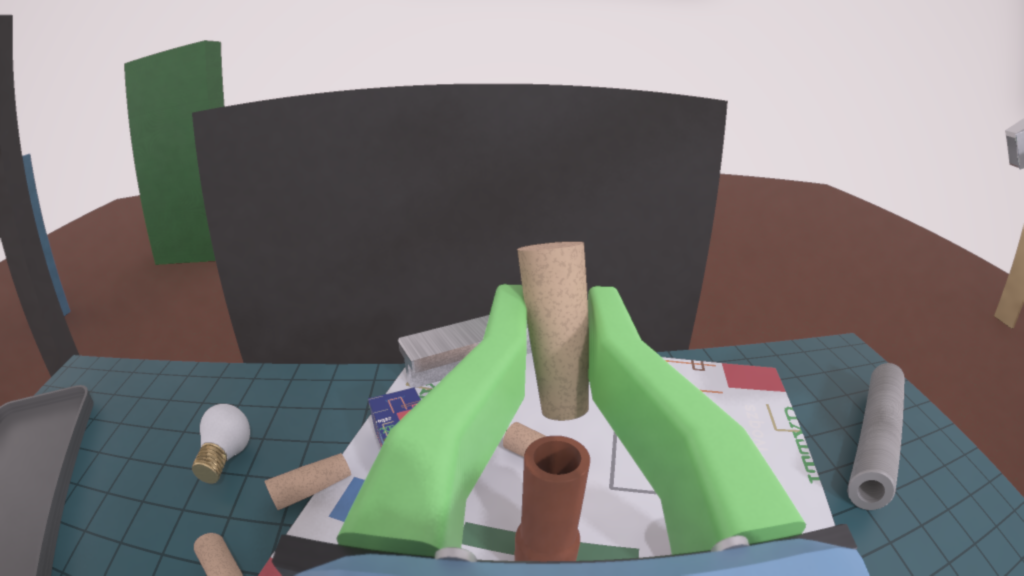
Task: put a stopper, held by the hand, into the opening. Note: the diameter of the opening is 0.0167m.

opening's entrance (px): (557, 457)
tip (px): (565, 410)
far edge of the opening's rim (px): (559, 440)
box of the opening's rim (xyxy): [533, 440, 581, 474]
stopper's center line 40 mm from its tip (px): (552, 265)
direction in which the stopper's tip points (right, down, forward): [0.11, 0.98, 0.17]
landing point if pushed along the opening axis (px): (556, 490)
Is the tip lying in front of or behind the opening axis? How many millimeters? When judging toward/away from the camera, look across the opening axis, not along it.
in front, 15.3 mm
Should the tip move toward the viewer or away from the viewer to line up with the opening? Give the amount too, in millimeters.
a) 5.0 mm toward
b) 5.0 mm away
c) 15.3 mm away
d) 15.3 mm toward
c
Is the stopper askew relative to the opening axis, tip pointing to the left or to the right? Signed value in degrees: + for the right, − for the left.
+9.2
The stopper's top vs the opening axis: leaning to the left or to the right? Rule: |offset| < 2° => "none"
left
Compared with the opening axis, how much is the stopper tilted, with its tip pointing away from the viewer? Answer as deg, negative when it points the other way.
-14.2
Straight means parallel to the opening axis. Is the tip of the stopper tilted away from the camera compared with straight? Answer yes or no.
no
